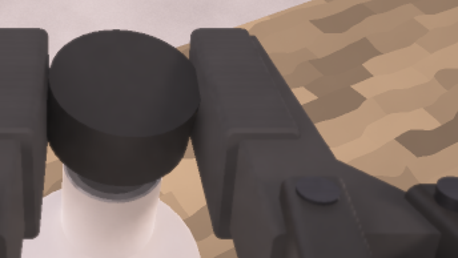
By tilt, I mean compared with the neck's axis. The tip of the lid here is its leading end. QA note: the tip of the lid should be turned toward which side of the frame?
Right
